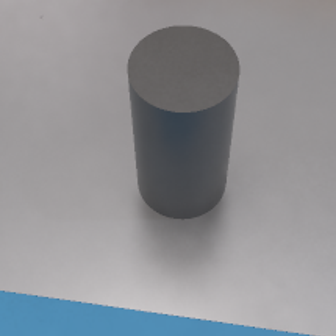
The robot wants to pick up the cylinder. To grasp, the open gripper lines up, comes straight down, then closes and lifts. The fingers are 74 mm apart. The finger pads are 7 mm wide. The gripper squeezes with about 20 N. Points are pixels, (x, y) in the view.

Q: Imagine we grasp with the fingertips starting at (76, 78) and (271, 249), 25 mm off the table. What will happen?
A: It's held firmly, and lifts cleanly.
